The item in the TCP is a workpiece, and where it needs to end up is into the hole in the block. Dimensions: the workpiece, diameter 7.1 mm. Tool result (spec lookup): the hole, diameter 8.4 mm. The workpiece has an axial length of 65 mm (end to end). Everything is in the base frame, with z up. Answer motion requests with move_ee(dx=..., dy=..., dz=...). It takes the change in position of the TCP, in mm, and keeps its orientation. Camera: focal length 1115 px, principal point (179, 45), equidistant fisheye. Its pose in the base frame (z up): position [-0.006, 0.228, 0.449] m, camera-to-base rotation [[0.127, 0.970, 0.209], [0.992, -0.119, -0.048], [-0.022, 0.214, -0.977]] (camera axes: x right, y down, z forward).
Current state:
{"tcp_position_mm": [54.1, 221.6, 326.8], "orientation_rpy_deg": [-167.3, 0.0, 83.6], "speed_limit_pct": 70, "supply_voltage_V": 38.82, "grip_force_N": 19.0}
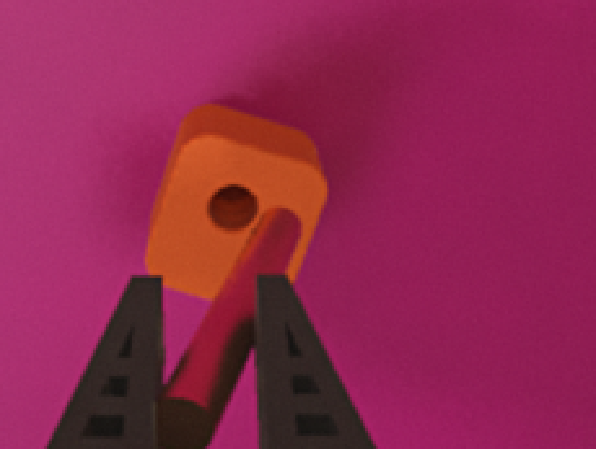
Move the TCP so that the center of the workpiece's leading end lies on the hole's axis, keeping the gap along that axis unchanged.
move_ee(dx=0.6, dy=-6.9, dz=0.0)
